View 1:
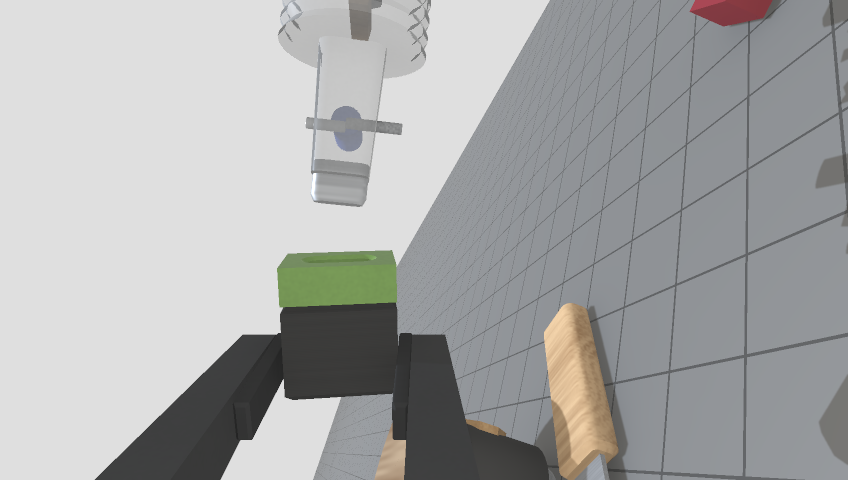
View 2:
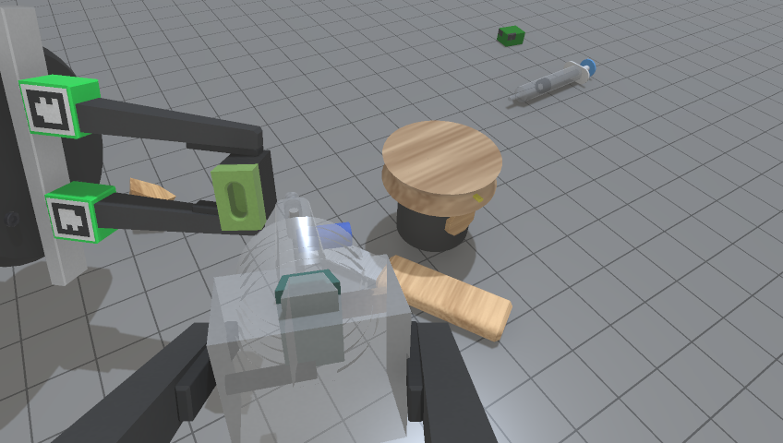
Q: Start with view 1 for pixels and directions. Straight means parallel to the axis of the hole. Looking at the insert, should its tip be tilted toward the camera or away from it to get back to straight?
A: away
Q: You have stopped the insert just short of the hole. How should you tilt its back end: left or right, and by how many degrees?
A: Left, 8°
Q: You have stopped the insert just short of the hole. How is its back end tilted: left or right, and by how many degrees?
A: Right, 8°
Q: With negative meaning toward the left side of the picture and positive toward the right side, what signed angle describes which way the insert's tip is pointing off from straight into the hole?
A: -8°
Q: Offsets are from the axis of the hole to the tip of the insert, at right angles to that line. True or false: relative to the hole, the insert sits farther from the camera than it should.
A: True
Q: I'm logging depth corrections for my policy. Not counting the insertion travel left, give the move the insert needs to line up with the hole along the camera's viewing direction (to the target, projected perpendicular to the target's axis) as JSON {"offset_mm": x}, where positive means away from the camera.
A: {"offset_mm": -19.0}
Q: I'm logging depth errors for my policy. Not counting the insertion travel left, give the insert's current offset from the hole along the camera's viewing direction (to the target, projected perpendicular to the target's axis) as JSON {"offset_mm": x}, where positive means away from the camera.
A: {"offset_mm": 19.0}
